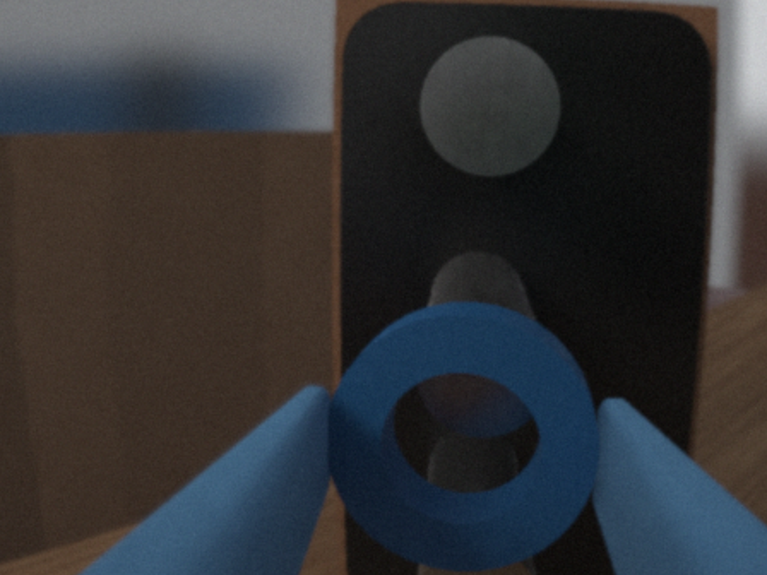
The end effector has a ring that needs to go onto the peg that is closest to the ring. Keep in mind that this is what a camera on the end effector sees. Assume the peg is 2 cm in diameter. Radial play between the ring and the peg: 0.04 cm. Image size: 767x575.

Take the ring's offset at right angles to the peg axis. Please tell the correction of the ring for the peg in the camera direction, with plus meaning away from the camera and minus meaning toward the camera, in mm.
-4.8 mm

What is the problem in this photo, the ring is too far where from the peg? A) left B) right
A

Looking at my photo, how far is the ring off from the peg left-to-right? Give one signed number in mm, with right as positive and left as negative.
-2.8 mm

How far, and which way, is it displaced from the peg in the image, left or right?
2.8 mm left

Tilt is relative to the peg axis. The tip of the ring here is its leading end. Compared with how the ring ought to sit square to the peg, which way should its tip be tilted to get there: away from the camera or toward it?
Toward it

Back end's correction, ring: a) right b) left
a

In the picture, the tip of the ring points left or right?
right

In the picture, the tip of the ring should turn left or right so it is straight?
left
